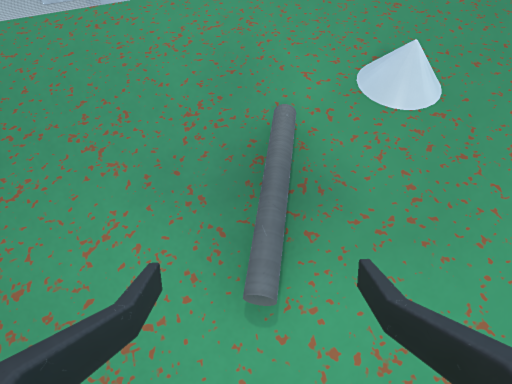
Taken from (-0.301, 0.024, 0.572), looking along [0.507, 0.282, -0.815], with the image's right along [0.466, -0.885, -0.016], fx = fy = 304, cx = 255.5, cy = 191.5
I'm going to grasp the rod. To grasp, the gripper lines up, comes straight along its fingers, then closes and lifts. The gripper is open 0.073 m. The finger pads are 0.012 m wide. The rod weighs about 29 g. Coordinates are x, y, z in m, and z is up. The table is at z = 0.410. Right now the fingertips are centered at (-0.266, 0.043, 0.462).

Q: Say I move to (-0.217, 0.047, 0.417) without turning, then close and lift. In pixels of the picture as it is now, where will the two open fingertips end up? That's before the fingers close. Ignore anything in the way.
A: (229, 227) and (356, 225)

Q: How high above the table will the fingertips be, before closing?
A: 0.007 m

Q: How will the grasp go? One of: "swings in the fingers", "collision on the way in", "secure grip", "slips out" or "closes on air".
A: secure grip

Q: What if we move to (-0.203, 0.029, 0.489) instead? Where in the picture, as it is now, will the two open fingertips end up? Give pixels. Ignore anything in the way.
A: (271, 129) and (460, 125)

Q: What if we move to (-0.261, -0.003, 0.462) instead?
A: (278, 327) and (496, 324)
